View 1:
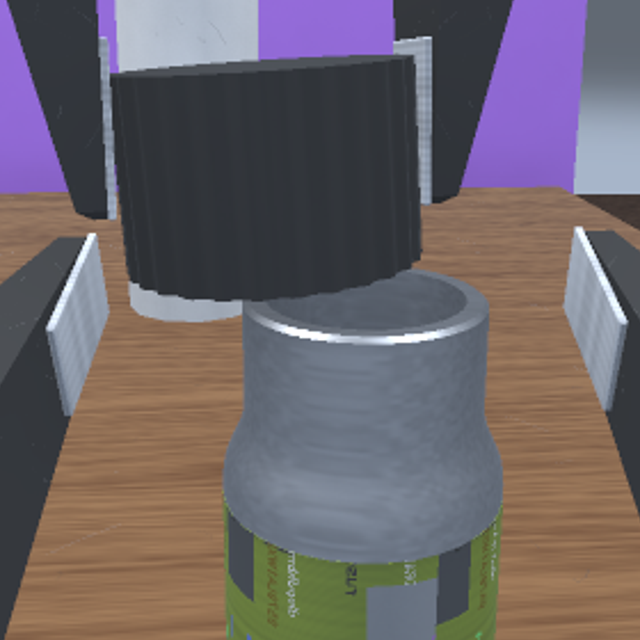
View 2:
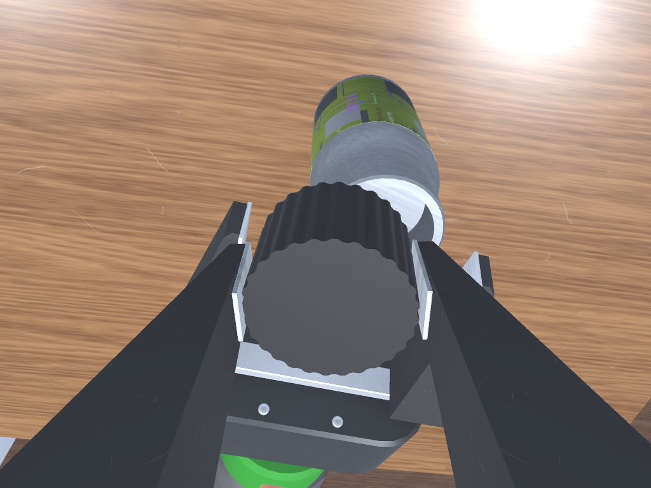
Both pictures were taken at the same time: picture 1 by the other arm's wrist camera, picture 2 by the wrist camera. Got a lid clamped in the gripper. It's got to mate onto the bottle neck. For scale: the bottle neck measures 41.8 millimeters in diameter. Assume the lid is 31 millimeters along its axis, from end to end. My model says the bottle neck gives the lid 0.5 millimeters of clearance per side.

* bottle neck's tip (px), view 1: (365, 295)
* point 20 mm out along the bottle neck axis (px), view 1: (367, 180)
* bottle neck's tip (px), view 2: (381, 232)
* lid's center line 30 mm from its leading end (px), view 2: (329, 311)
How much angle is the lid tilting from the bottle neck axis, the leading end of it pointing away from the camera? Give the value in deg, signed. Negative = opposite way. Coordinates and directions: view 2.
2
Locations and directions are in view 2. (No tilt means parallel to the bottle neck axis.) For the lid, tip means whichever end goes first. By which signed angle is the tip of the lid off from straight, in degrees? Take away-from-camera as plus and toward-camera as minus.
+2°
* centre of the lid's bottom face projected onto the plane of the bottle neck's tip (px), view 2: (334, 235)
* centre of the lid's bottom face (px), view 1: (275, 258)
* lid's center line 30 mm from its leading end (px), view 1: (261, 71)
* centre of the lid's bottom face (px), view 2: (334, 249)
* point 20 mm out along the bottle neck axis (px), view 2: (388, 269)
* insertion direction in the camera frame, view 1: [-0.01, 0.97, 0.24]
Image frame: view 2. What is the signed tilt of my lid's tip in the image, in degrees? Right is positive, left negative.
3°
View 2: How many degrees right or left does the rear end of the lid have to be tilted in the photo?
3° right.
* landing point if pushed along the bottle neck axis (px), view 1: (276, 304)
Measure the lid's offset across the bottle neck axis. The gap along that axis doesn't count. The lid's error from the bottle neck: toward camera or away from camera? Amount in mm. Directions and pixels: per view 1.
Toward camera, 4.7 mm.
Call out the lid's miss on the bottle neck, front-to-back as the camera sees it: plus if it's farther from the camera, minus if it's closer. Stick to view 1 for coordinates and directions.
-4.7 mm
